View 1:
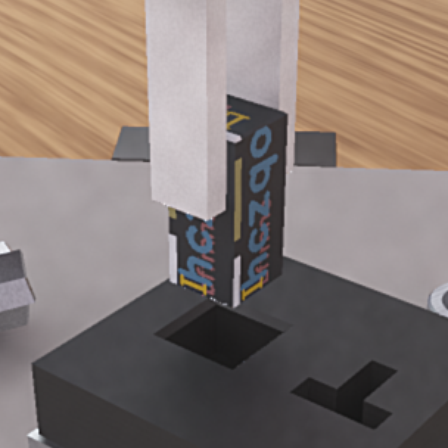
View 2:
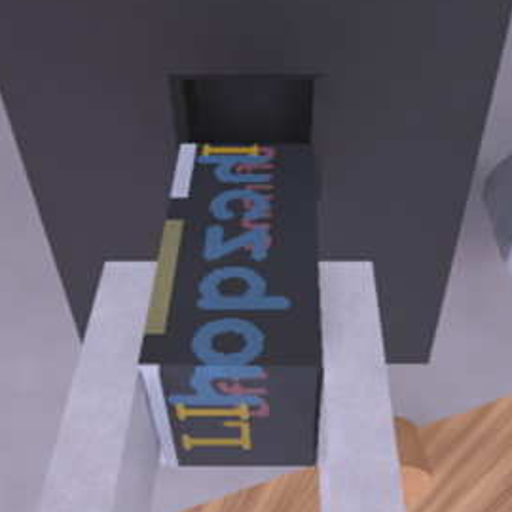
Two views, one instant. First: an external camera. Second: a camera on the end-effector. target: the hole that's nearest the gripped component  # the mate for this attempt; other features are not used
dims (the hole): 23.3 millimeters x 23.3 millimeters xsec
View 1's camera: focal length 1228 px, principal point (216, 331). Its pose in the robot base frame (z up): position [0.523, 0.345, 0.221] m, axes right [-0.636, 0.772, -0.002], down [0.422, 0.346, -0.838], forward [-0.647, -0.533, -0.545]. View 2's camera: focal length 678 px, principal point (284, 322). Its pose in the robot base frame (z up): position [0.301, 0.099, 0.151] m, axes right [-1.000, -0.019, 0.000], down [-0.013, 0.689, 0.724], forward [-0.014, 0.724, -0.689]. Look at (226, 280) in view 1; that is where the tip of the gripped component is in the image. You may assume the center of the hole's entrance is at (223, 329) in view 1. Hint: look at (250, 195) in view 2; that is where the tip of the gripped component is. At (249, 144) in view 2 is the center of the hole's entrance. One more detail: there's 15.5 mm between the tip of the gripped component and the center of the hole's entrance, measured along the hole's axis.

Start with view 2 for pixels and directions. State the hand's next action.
It's lined up and straight, so push it straight in.
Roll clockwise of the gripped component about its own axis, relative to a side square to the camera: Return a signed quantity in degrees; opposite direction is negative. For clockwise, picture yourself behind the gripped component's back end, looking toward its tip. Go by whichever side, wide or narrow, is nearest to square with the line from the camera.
-5.2
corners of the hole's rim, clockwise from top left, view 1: (163, 333), (216, 298), (283, 325), (231, 364)
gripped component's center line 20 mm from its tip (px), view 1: (226, 212)
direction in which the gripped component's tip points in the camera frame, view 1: [0.00, 0.83, 0.55]
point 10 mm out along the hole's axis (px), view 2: (247, 174)
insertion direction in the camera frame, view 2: [0.00, -0.72, 0.69]
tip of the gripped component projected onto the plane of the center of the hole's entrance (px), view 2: (252, 146)
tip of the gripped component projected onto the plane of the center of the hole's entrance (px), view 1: (226, 329)
